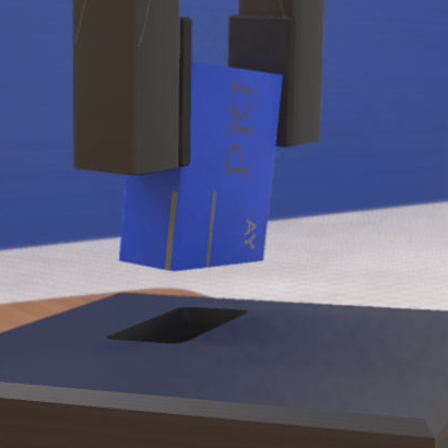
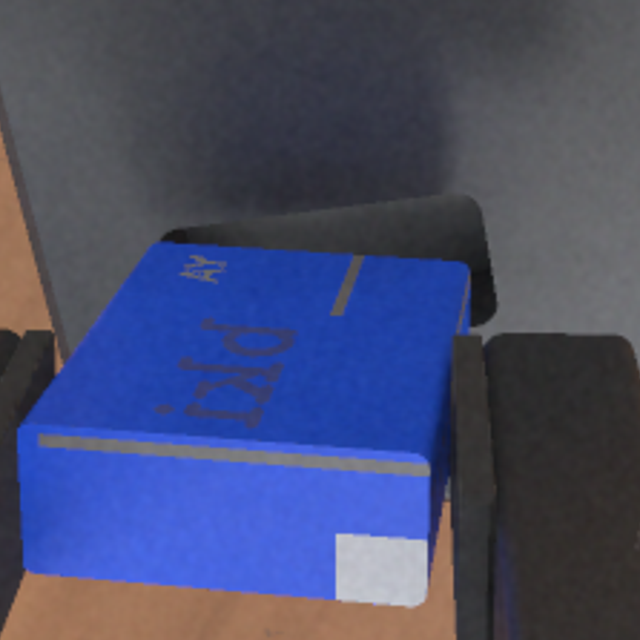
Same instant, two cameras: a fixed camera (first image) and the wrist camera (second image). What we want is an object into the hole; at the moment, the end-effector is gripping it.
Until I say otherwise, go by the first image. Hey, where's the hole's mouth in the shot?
(181, 323)

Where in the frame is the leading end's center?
(194, 260)

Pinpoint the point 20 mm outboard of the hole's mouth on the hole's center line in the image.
(179, 209)

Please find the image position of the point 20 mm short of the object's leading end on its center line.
(205, 145)

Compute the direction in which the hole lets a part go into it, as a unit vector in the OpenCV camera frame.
[0.01, 0.99, 0.11]

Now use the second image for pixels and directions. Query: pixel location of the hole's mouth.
(327, 278)

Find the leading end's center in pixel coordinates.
(307, 313)

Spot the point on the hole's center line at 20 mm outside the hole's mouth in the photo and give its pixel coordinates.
(302, 392)

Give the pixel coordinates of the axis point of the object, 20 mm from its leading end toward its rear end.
(260, 421)

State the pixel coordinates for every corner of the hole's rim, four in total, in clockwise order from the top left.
(151, 232), (478, 189), (501, 323), (183, 362)

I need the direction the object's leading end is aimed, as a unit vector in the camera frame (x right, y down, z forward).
[0.11, -0.23, 0.97]

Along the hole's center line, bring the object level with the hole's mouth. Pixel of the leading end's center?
(320, 254)

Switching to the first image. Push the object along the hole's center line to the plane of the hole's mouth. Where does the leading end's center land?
(195, 324)

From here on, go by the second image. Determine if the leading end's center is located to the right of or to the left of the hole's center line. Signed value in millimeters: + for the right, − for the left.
-1.1

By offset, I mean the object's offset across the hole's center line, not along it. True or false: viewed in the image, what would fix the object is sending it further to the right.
True

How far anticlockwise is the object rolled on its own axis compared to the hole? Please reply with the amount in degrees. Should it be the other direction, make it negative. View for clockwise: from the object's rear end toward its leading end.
-10

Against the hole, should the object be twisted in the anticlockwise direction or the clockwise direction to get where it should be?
anticlockwise

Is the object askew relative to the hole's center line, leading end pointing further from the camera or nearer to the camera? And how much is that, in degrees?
further, 4°

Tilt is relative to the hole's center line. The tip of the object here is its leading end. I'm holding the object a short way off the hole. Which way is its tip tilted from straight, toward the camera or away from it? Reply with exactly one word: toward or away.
away

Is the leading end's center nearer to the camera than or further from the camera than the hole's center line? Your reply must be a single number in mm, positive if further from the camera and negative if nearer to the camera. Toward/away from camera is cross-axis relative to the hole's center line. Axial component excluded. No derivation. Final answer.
-2.3

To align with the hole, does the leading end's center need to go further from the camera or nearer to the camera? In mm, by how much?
further, 2.3 mm

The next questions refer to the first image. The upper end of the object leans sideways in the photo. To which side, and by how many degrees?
Right, 6°

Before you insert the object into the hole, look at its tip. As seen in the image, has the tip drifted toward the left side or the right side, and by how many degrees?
The left side, 6 degrees
